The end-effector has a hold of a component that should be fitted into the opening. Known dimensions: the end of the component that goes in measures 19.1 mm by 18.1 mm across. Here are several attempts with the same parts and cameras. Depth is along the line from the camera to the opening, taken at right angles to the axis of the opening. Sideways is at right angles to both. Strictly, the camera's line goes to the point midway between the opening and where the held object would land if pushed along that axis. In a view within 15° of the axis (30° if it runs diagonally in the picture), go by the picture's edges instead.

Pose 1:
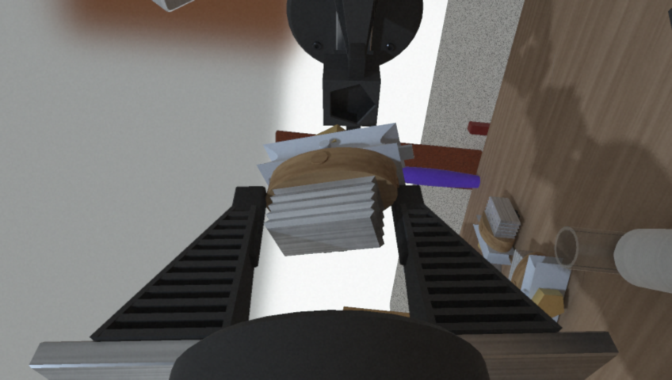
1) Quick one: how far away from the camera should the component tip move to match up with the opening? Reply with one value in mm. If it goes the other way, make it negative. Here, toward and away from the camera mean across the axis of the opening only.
0.3
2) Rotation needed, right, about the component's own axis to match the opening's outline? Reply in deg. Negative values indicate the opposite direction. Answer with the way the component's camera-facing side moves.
16
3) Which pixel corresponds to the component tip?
(336,143)
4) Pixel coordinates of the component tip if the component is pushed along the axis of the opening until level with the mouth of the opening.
(337,104)
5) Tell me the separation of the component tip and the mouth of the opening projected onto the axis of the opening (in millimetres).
26.8

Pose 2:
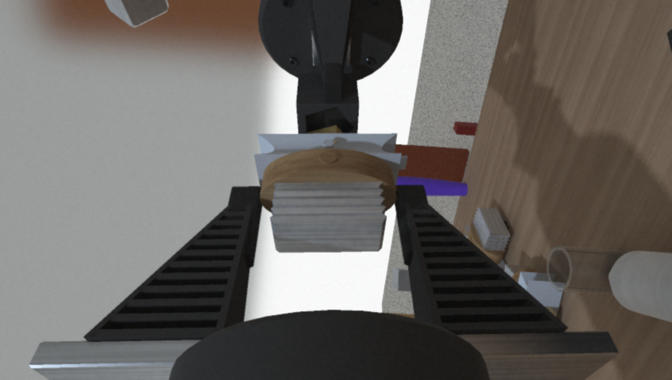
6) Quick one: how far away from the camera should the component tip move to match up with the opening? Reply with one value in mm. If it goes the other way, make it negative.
0.0
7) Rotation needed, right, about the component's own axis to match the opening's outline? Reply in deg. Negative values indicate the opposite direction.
0
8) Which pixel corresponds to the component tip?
(328,143)
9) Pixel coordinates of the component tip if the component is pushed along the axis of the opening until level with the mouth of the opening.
(327,128)
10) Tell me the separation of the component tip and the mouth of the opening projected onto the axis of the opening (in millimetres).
9.6

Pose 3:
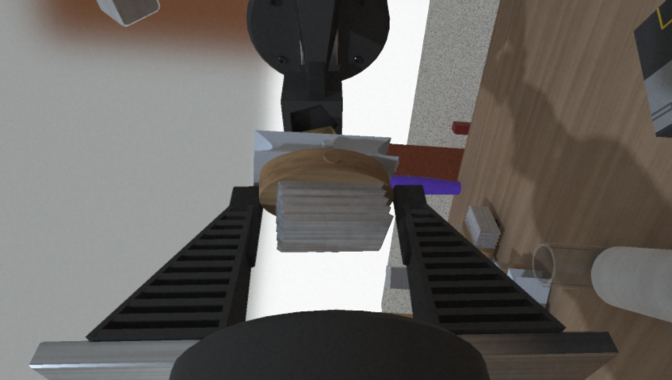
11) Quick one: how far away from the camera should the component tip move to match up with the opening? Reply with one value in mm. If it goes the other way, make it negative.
0.8
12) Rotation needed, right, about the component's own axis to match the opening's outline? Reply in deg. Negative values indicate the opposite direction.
-9
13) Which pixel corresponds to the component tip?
(319,144)
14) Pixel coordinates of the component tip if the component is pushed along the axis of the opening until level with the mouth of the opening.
(319,124)
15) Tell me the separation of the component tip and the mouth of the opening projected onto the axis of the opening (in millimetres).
12.6

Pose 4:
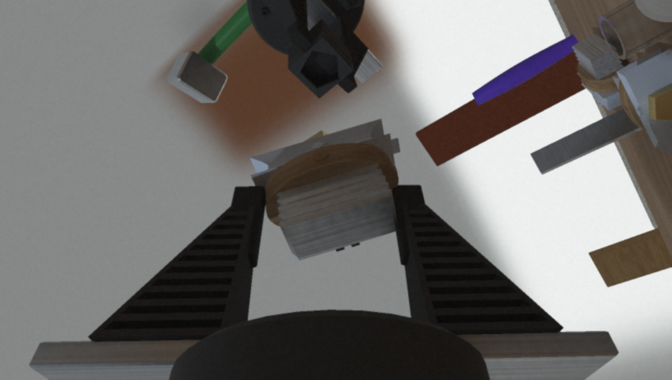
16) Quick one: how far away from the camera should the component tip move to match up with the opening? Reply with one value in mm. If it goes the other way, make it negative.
-2.0
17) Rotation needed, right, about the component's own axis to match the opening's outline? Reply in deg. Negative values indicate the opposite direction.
-28
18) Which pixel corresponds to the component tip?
(320,151)
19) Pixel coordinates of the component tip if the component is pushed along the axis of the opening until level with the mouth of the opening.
(314,74)
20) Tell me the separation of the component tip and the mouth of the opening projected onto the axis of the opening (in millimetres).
65.0

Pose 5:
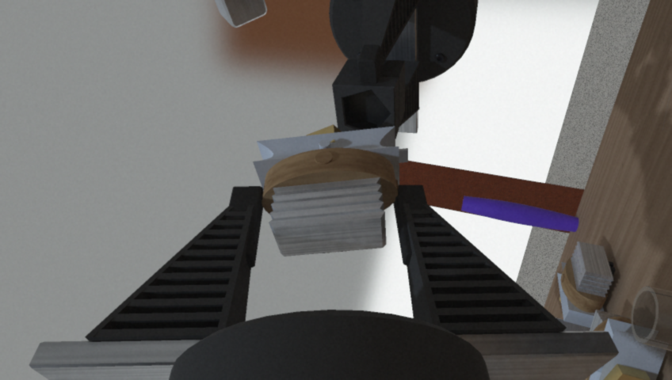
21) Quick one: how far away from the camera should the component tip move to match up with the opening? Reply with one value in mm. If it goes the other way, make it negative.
-10.1
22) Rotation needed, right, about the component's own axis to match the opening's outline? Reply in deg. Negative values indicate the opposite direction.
0
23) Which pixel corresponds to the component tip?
(328,143)
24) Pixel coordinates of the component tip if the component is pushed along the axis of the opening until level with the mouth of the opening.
(339,123)
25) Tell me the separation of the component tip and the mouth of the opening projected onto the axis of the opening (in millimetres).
14.7
